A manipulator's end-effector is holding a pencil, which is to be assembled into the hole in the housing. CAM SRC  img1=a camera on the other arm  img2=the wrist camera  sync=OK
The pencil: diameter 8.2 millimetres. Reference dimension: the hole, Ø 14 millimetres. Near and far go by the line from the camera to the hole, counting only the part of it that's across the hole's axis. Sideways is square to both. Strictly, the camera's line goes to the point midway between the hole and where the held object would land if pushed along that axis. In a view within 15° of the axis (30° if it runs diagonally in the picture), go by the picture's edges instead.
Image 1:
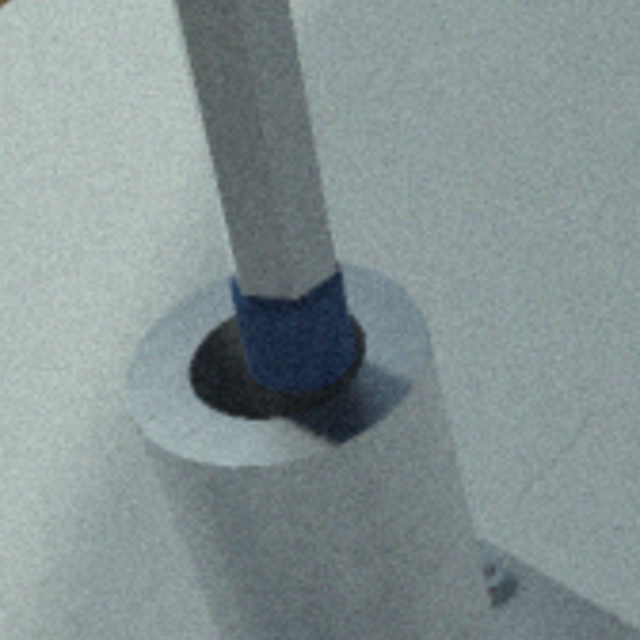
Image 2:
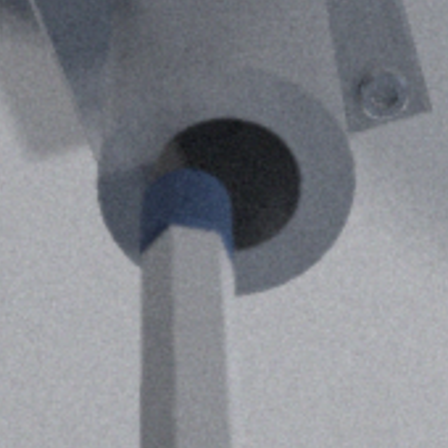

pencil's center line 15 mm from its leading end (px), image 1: (272, 209)
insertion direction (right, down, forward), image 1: [0.05, 0.72, 0.69]
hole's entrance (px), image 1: (278, 357)
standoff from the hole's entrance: 1.4 mm
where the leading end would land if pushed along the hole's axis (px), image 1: (307, 379)
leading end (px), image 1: (303, 366)
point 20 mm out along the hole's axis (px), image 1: (215, 156)

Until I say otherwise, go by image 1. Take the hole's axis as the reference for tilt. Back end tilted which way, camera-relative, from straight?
Away from the camera.

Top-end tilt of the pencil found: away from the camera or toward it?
The top end is tilted 2° away from the camera.

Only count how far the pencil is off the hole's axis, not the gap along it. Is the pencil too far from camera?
No

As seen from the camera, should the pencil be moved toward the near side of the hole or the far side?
far
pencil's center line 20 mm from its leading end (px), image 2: (189, 335)
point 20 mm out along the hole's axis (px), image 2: (230, 303)
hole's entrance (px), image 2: (225, 186)
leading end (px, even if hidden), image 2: (185, 201)
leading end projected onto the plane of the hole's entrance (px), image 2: (185, 194)

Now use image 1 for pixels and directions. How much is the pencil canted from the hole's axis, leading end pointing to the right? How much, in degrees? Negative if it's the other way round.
-4

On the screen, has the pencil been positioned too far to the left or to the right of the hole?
It has been positioned too far to the right.
